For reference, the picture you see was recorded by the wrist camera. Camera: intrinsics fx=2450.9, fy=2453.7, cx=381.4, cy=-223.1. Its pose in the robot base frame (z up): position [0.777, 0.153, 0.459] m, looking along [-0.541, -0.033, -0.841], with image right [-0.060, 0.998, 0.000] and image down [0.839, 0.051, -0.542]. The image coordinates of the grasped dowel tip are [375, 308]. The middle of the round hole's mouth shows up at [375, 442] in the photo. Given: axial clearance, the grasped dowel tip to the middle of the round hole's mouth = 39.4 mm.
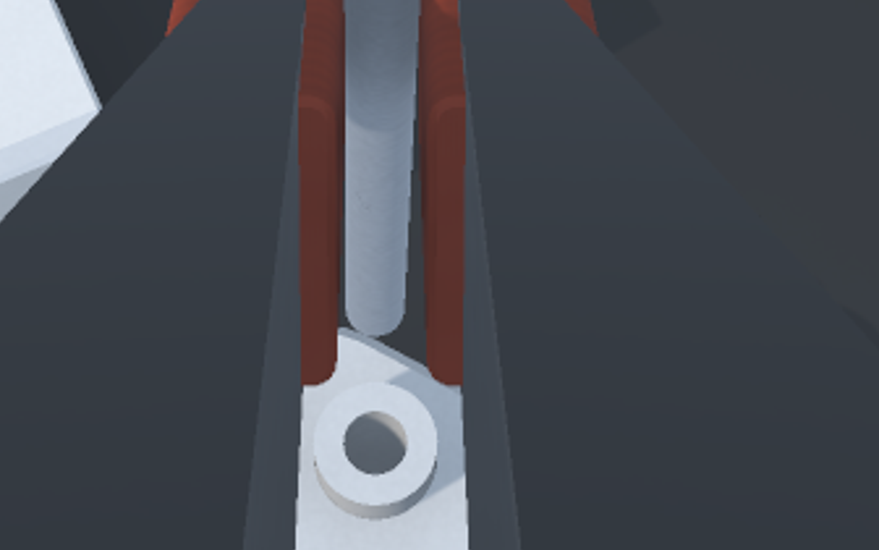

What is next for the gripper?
It's lined up and straight, so push it straight in.

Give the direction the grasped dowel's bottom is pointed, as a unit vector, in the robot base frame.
[0.00, -0.01, -1.00]

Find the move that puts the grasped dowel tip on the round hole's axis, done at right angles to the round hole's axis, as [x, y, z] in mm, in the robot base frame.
[0.0, -0.1, 0.0]

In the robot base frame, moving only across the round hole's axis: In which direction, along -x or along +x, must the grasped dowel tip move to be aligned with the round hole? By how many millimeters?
0.0 mm

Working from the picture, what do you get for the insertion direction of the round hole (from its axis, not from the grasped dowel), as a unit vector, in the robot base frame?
[0.00, 0.00, -1.00]

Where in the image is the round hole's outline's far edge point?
[375, 411]

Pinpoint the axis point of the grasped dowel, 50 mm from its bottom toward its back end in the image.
[380, 66]

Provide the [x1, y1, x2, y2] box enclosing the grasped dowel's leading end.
[346, 280, 404, 336]

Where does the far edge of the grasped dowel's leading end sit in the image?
[374, 280]

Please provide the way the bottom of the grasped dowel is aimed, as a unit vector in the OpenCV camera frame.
[-0.01, 0.54, 0.84]

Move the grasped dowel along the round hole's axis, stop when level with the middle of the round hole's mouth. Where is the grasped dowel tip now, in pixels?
[375, 442]

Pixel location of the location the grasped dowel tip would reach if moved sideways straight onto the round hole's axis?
[374, 308]

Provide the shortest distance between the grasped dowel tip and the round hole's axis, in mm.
0.1 mm
